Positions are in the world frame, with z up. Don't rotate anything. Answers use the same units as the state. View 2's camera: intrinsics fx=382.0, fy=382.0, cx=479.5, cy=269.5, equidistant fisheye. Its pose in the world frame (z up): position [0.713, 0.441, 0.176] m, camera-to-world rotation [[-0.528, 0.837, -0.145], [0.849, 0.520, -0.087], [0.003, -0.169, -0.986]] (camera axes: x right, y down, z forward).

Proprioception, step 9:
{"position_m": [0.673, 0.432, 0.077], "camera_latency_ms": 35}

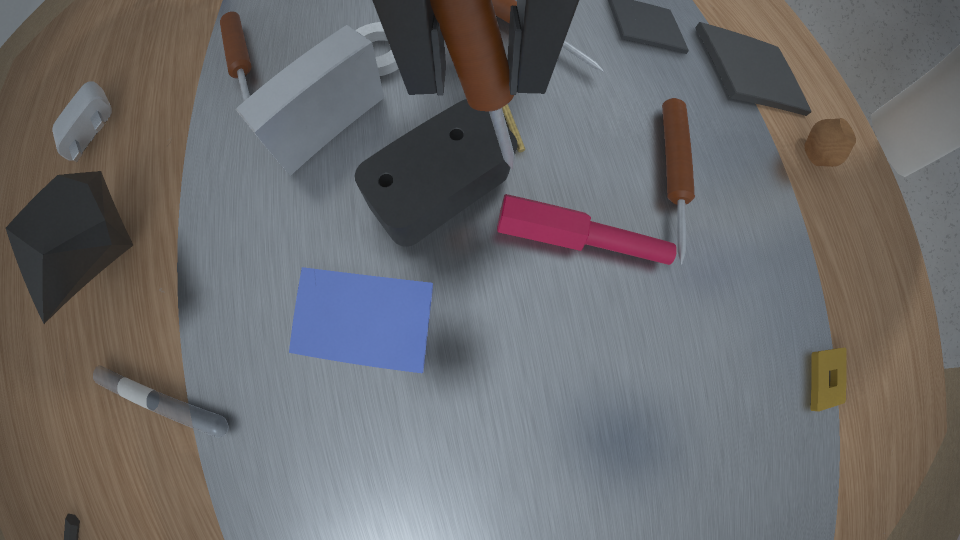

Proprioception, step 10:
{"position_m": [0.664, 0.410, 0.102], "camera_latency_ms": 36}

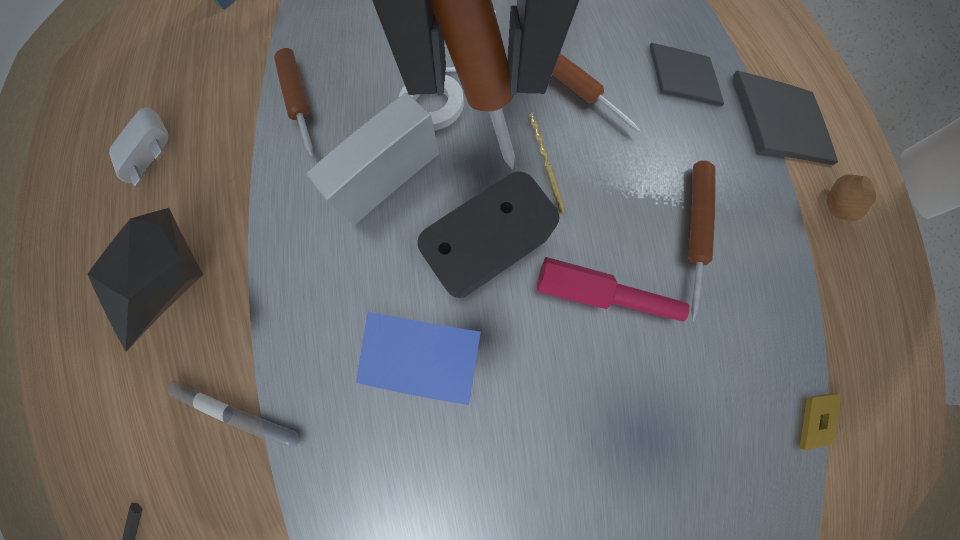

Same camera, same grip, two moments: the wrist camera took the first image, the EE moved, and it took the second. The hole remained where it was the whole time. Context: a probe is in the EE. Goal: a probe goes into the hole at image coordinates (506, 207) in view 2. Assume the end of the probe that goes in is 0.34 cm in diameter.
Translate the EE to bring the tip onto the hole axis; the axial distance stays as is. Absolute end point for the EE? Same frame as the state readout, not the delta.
[0.665, 0.411, 0.102]
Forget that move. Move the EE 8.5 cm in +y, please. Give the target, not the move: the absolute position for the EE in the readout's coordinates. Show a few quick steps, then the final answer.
Now at [0.664, 0.410, 0.102]
Move by [0.000, 0.085, 0.000]
x: 0.664 + 0.000 = 0.664
y: 0.410 + 0.085 = 0.495
z: 0.102 + 0.000 = 0.102
Answer: [0.664, 0.495, 0.102]
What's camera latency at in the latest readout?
36 ms
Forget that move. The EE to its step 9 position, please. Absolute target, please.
[0.673, 0.432, 0.077]
